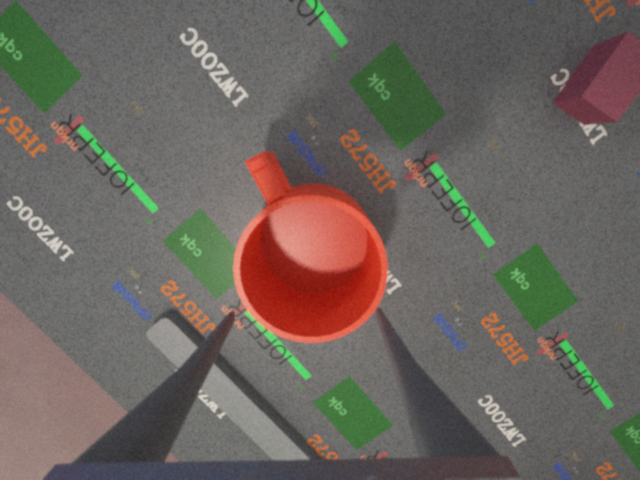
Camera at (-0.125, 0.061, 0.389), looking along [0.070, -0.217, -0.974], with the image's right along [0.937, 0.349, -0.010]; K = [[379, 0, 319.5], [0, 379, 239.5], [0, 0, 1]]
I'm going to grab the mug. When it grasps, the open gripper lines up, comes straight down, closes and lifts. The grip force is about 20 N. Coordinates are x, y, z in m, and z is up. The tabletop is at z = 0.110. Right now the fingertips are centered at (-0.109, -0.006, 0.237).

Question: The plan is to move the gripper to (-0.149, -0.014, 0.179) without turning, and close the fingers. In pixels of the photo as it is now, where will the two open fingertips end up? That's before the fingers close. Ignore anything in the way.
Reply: (187, 263) and (291, 260)

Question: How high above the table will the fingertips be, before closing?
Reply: 0.069 m

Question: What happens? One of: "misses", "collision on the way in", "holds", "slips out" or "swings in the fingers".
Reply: holds

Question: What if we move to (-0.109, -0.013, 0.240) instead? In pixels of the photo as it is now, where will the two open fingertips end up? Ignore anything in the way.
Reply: (228, 335) and (370, 331)

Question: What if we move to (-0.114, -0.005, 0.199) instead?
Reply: (242, 280) and (357, 277)
